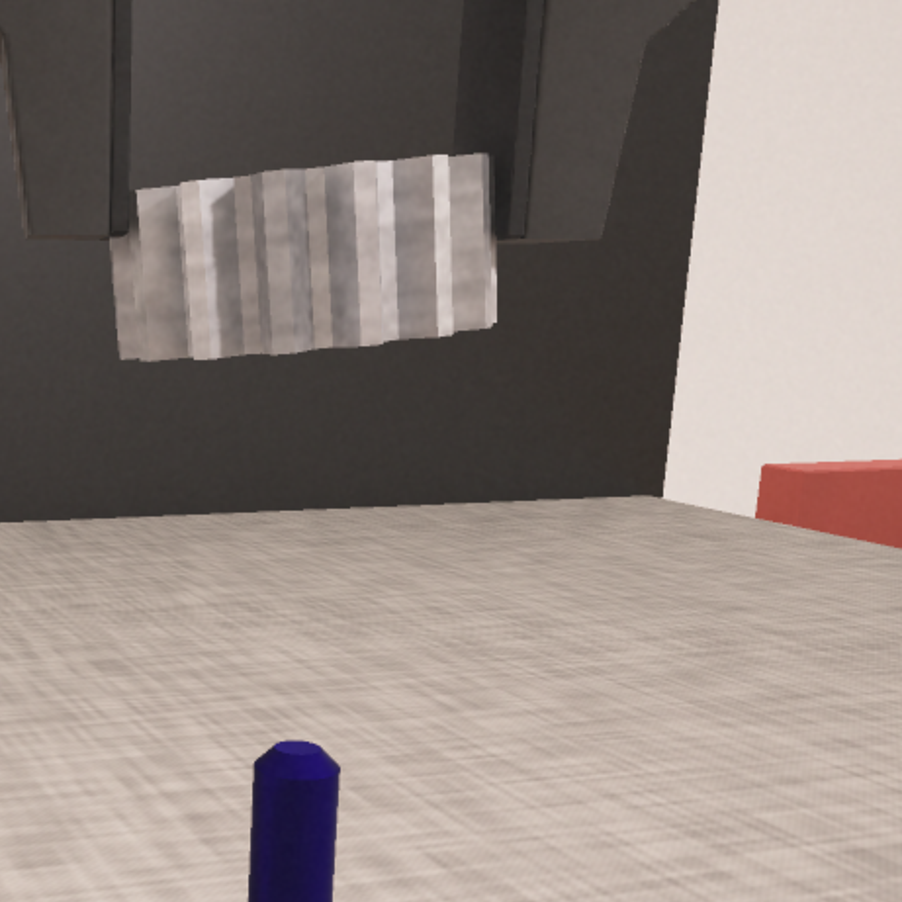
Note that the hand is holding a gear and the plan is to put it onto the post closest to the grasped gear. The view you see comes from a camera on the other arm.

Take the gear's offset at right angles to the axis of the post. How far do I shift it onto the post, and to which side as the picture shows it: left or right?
1.1 mm to the right

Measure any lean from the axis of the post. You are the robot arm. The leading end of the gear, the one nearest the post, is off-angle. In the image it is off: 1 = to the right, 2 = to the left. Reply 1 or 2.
1

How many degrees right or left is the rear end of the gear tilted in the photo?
6° left.
